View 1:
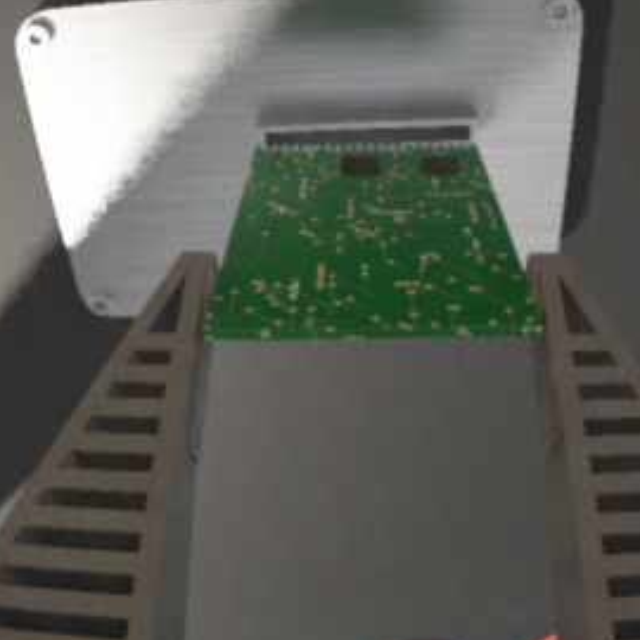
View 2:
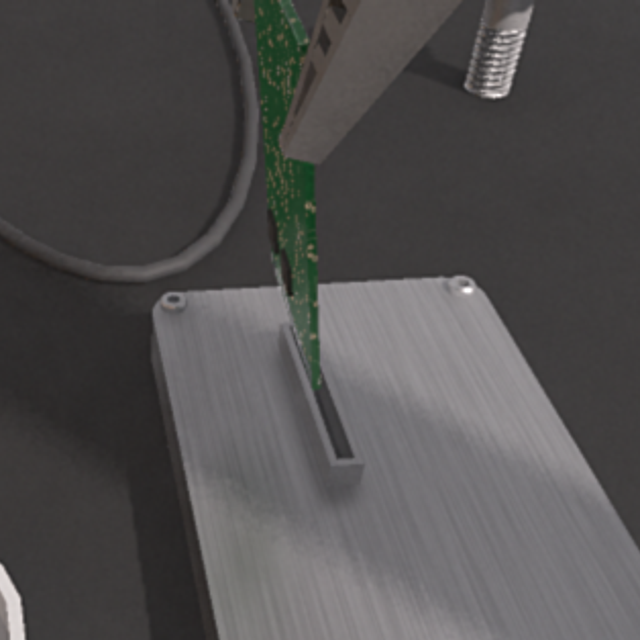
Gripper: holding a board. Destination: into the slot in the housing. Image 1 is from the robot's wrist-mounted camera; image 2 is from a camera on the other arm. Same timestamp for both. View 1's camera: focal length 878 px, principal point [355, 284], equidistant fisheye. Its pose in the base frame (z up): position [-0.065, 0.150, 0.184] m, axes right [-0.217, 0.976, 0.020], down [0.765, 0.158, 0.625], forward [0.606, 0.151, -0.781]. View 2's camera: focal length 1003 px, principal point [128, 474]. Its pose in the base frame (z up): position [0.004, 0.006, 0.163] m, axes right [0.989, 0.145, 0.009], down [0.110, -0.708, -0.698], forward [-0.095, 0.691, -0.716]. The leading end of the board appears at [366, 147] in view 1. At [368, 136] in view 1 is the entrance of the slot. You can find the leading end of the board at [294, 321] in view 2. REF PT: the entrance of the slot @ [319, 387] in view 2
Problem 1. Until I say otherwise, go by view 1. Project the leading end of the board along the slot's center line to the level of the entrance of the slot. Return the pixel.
[363, 102]
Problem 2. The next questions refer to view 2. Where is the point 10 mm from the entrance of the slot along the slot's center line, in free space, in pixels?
[326, 351]
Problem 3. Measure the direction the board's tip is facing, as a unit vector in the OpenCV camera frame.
[0.16, 0.67, 0.73]
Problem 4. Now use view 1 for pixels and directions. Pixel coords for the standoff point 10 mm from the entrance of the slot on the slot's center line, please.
[369, 160]
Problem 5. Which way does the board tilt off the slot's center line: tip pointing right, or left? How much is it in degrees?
0°
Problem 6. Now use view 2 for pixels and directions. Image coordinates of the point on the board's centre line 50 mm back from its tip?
[282, 85]
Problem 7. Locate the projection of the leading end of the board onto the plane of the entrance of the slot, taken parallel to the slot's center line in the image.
[283, 392]
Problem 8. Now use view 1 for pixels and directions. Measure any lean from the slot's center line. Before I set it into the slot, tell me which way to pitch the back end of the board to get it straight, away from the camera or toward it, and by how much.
Away from the camera by 10°
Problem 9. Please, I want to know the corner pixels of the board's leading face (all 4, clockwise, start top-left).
[257, 145], [474, 142], [474, 150], [258, 153]
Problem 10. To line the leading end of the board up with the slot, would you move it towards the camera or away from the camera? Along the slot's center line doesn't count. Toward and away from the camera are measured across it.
away
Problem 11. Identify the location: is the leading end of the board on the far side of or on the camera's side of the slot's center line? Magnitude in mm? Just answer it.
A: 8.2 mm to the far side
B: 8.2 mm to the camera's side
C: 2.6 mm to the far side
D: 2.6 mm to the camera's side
B
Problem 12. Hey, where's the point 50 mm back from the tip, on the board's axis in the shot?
[371, 270]
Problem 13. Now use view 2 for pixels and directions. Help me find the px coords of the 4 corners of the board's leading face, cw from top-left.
[272, 262], [279, 261], [320, 388], [312, 390]
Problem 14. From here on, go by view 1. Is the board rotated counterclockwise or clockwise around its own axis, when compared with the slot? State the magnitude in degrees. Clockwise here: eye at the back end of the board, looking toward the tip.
clockwise, 1°
